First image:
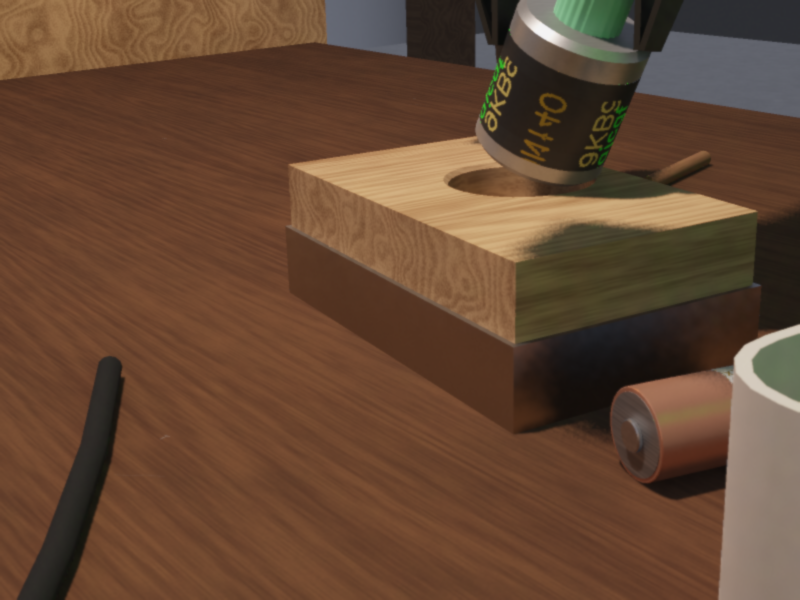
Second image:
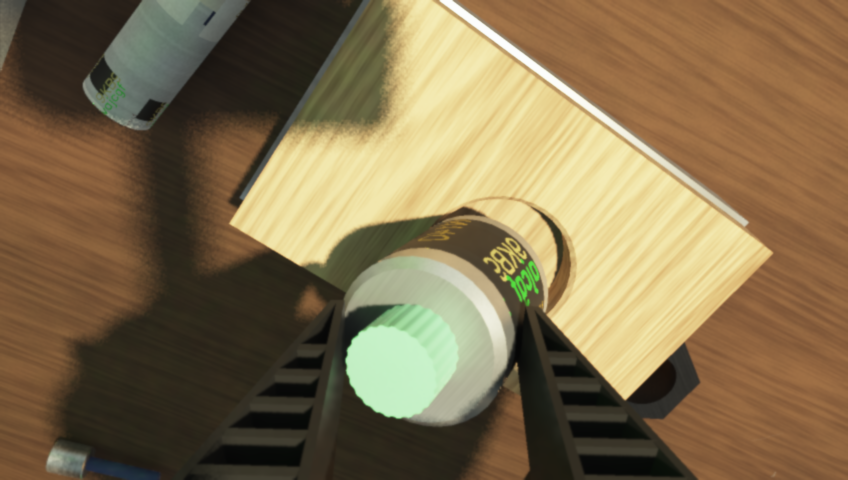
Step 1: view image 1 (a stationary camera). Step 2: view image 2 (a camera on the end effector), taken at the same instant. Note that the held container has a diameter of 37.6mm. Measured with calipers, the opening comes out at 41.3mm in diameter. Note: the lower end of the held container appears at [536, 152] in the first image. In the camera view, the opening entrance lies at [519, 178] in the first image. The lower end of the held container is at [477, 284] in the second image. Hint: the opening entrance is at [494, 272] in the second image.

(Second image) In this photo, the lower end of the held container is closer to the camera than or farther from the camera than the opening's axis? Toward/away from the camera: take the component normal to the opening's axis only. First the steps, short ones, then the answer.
The second image: leading end at [477, 284], opening at [494, 272]
The first image: leading end at [536, 152], opening at [519, 178]
Let g be the gap along the axis, d the offset away from the second image's camera, and s the offset to the right in the second image
s ≈ -5.1 mm
In the second image it looks 2.1 mm out along the axis: 0.47 g + 0.88 d + 0.03 s = 2.1
In the first image it looks 7.1 mm out along the axis: 0.97 g + 0.23 d + 0.03 s = 7.1
Solving: g = 7.9 mm, d = -1.6 mm
Final answer: closer
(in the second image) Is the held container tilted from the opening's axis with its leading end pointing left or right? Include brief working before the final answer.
Leading end at [477, 284]
50 mm back along its center line: [397, 365]
If it were straight, that would be at [497, 408]
The difference has a component of 90.3 px left
At about 5.21 px/mm, that's 90.3 / 5.21 = 17.3 mm
Its back end leans asin(17.3 / 50) = 20° that way, so its leading end points right
Final answer: right
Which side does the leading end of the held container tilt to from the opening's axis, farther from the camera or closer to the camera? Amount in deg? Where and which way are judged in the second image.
13 degrees farther
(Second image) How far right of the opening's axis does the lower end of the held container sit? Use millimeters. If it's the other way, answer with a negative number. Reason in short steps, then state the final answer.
Leading end at [477, 284], opening at [494, 272]
Gap along the axis ≈ 7.9 mm
Pushed straight in, it lands at [474, 270]
Its miss has a component of 19.1 px left
Scale that way ≈ 3.74 px/mm
Offset = 19.1 / 3.74 = 5.1 mm
Final answer: -5.1
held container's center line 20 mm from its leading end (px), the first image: [560, 91]
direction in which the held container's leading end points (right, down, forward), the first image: [-0.26, 0.77, 0.58]
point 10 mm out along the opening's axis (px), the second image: [498, 290]
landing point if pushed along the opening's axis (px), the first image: [536, 179]
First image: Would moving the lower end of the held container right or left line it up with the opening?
left
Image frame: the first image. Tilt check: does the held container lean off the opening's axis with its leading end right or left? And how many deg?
18 degrees left
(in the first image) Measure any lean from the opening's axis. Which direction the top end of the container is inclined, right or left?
It is inclined to the right.
